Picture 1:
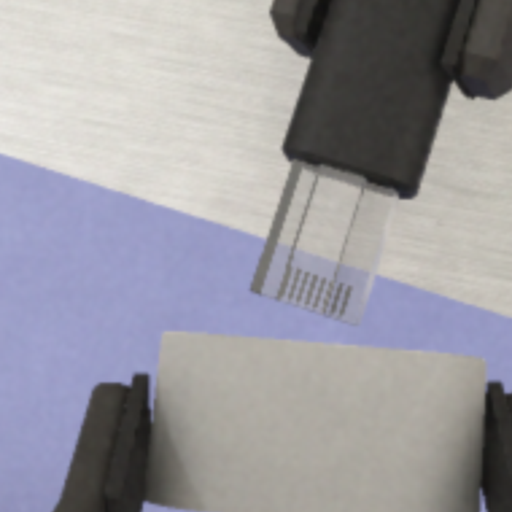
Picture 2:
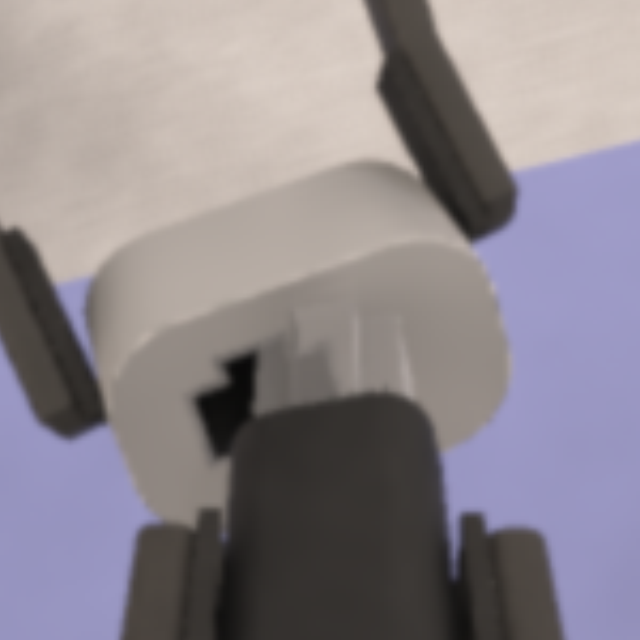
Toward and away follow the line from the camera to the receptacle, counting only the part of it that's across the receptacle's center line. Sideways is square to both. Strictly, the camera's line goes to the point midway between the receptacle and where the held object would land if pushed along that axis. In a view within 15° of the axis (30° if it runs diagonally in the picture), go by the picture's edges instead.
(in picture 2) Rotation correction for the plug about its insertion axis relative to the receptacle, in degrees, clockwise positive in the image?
-3

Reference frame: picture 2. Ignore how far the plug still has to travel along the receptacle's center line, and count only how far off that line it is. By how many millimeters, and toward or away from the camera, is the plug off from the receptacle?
4 mm toward the camera.

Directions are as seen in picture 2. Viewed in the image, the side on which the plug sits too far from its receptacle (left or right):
Right

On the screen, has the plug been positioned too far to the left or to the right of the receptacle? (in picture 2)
It has been positioned too far to the right.

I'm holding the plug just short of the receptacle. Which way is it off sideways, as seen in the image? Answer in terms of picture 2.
Right.

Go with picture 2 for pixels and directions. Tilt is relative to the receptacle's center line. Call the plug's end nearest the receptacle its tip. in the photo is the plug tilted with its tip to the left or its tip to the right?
right
